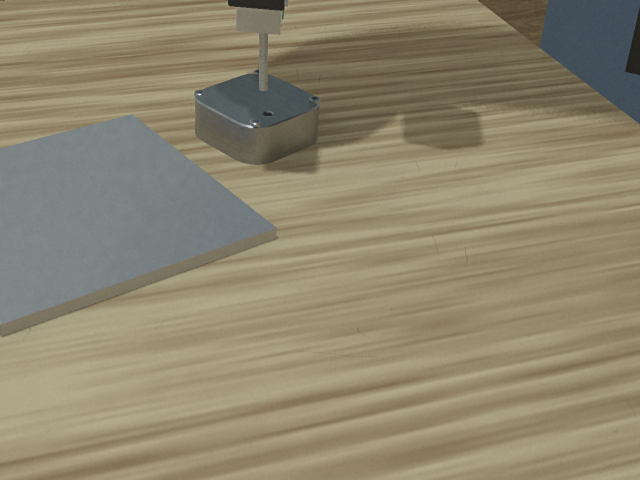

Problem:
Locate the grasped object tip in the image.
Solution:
(263, 89)

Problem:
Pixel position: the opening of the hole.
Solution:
(267, 113)

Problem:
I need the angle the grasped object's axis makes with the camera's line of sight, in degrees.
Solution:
70

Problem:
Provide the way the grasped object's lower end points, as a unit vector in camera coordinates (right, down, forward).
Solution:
[-0.03, 0.89, 0.46]

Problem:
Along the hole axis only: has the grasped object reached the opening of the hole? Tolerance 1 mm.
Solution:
no

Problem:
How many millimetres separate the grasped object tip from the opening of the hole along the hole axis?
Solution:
12 mm

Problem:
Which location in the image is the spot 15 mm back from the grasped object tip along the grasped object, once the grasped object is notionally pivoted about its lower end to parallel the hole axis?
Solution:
(264, 60)

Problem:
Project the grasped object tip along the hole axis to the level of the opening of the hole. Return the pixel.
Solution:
(262, 113)

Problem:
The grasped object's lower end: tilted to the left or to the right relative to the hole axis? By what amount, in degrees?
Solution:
1° right
